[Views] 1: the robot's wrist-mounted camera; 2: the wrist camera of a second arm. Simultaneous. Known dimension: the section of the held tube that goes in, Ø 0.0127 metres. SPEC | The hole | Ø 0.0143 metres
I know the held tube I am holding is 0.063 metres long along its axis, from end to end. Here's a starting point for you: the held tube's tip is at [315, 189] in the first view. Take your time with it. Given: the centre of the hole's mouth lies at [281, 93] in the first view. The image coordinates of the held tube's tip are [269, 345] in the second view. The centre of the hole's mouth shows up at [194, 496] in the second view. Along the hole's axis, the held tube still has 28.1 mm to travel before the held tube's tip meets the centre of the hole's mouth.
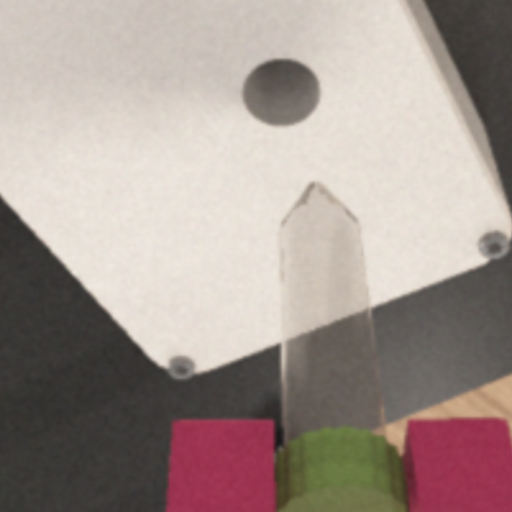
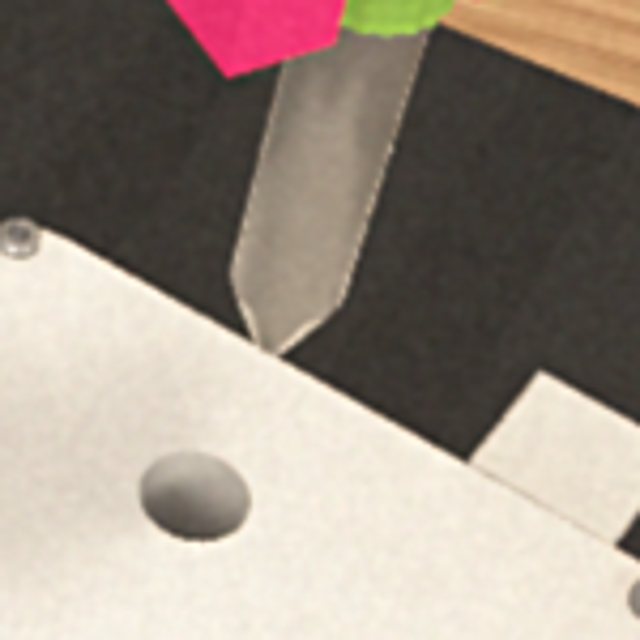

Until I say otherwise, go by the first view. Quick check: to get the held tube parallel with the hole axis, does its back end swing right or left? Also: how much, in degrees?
0 degrees
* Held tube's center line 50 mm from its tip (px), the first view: [334, 435]
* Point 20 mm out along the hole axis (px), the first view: [284, 158]
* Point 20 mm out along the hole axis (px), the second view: [220, 399]
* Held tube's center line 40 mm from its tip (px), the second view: [341, 94]
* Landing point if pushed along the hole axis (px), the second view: [229, 485]
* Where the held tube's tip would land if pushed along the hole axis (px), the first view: [308, 94]
